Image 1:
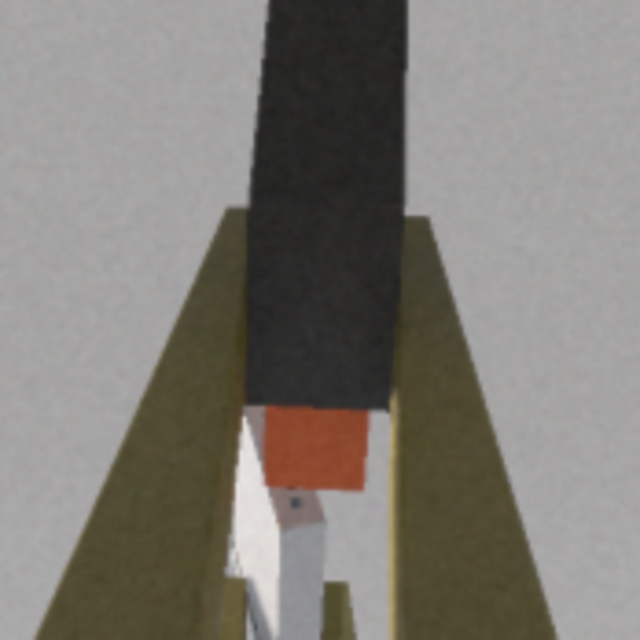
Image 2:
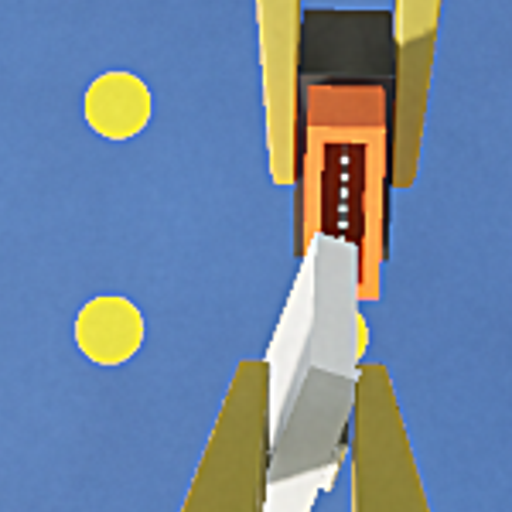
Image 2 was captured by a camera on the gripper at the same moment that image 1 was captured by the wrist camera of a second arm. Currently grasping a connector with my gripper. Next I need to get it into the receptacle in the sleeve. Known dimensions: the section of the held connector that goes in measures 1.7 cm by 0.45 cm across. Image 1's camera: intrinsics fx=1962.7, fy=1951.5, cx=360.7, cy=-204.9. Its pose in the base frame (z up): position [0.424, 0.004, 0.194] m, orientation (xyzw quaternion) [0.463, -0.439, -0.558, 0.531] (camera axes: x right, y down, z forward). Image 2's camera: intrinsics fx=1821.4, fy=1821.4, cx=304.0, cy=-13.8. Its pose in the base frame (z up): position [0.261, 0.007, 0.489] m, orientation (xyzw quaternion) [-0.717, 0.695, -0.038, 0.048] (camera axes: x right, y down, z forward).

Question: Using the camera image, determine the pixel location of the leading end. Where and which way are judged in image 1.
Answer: (280, 450)
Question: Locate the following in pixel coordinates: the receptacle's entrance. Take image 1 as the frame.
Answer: (319, 387)
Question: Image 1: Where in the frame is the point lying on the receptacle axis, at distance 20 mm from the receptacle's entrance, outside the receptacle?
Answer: (313, 519)
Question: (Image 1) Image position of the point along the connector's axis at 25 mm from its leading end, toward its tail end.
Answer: (275, 599)
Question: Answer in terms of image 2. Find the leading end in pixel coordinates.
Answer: (308, 305)
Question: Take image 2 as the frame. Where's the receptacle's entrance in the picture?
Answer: (343, 214)
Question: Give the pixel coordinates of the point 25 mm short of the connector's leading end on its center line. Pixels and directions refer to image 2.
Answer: (302, 431)
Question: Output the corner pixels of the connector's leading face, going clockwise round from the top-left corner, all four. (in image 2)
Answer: (315, 230), (356, 244), (301, 378), (262, 365)
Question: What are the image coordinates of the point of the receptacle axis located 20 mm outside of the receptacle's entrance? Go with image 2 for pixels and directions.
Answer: (342, 296)
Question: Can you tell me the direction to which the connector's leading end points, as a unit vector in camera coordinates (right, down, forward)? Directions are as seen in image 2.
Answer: [0.02, -0.31, 0.95]
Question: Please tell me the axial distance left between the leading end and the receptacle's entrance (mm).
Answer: 15 mm
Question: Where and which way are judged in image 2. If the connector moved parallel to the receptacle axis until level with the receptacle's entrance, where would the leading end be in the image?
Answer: (311, 244)
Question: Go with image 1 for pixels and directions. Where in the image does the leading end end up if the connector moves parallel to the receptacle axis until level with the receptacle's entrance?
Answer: (283, 351)
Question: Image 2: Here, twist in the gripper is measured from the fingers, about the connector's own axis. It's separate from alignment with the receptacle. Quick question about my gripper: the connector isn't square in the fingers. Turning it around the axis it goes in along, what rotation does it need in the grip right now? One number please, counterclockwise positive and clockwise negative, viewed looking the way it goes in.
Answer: 18°
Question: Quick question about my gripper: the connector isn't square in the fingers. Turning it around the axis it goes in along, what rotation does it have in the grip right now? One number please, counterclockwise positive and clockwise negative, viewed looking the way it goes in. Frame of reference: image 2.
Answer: -18°
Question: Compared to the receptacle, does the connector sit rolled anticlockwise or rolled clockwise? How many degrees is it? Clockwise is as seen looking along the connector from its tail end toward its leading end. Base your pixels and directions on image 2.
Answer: Clockwise, 18°
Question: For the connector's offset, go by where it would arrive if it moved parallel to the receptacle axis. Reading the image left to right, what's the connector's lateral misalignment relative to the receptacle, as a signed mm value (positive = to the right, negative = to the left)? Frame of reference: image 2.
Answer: -4 mm
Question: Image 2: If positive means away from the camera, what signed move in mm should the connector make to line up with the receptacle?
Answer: -4 mm
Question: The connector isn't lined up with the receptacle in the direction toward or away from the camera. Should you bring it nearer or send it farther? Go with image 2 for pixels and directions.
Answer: Nearer
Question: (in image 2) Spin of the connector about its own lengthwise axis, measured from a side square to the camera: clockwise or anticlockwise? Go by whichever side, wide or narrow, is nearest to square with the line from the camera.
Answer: Clockwise
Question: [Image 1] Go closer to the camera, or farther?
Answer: Closer.
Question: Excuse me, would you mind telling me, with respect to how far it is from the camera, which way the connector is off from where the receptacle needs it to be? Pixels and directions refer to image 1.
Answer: Too far from the camera
